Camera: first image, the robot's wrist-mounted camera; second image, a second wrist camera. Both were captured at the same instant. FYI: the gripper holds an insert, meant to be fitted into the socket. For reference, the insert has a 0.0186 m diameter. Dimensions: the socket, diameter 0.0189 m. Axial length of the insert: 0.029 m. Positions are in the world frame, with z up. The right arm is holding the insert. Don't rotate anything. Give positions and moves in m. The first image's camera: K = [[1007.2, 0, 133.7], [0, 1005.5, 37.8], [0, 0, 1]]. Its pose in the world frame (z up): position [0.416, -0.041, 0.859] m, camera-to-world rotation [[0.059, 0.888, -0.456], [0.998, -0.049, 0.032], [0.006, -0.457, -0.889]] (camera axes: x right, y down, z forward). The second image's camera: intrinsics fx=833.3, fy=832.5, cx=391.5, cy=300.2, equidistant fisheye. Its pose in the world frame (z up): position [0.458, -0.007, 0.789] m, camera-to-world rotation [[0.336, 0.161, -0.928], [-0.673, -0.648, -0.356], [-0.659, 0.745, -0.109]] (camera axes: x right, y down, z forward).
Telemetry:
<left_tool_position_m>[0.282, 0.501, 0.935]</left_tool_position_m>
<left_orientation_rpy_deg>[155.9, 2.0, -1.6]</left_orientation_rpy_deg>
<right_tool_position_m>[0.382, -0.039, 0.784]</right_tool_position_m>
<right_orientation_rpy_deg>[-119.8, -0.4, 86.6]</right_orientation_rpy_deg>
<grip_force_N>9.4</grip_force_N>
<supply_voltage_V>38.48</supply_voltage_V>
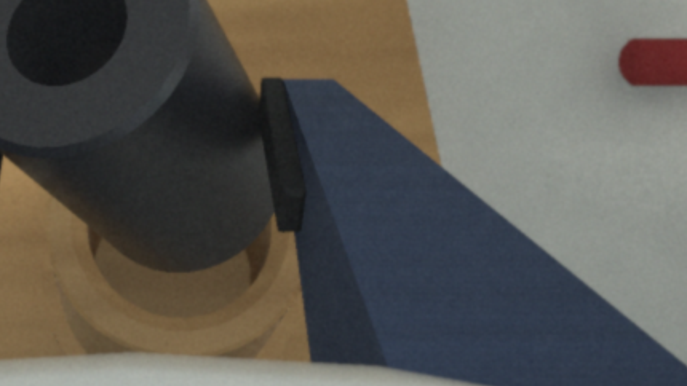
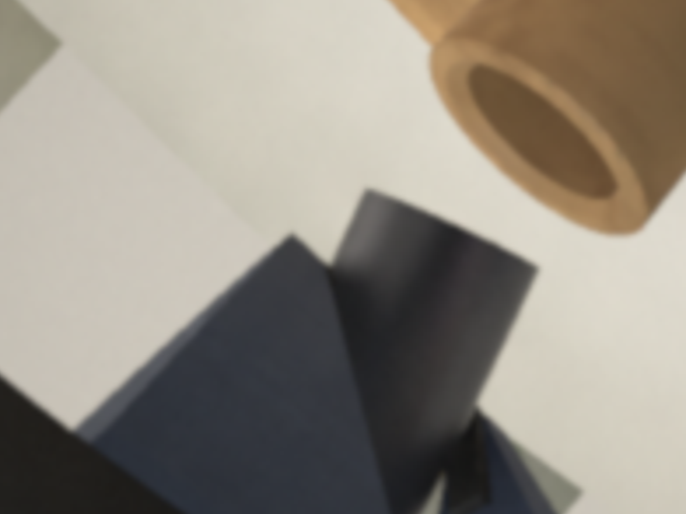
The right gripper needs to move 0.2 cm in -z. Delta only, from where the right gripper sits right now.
[0.000, 0.000, -0.002]
